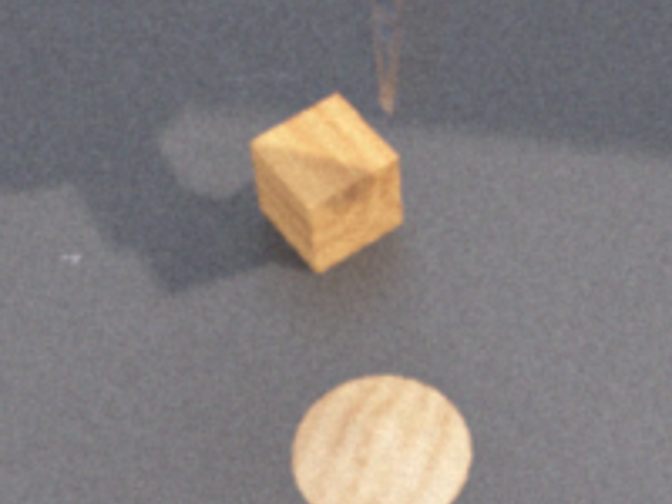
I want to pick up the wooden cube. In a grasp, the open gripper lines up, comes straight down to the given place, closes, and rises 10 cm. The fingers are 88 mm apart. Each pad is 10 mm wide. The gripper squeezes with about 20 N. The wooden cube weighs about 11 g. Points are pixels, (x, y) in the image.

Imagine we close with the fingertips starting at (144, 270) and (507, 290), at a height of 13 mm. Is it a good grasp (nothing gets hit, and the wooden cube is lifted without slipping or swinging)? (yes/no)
no
